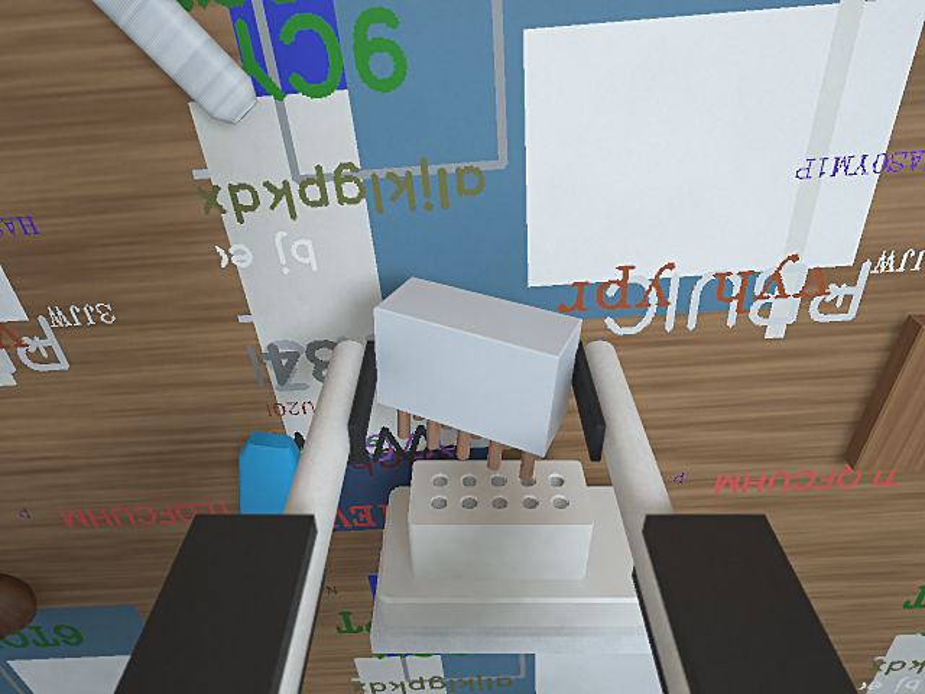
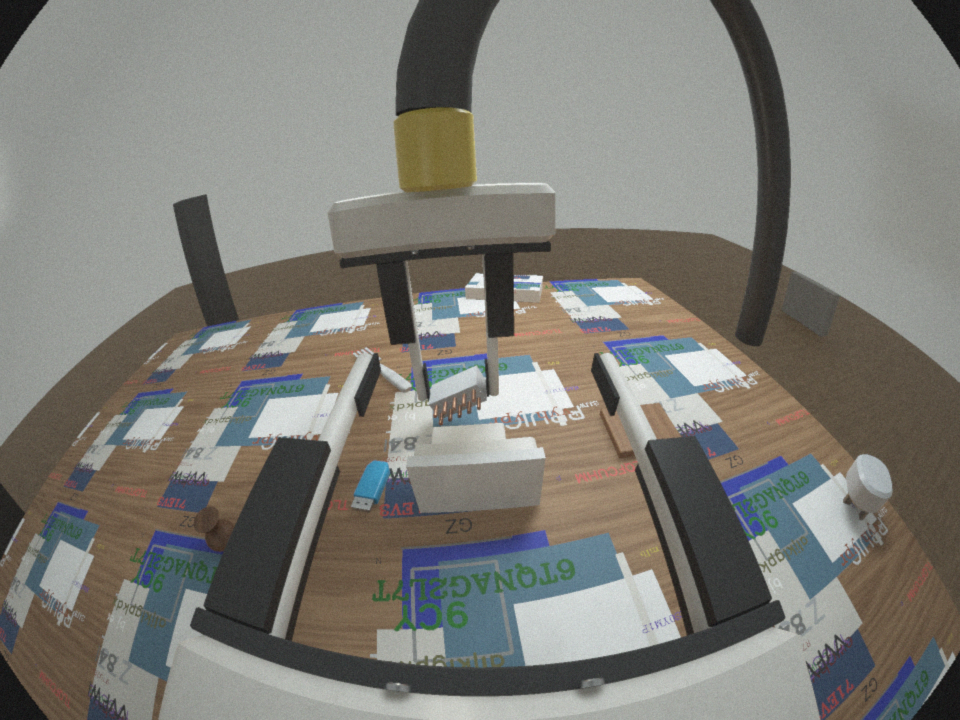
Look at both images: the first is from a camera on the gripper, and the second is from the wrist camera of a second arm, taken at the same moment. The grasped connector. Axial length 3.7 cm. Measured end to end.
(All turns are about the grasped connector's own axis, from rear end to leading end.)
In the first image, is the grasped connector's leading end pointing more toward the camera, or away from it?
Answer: away
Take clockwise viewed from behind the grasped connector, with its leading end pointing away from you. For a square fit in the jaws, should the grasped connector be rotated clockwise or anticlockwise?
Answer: anticlockwise
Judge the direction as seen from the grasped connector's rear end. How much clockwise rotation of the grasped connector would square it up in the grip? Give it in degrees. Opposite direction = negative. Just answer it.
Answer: -24
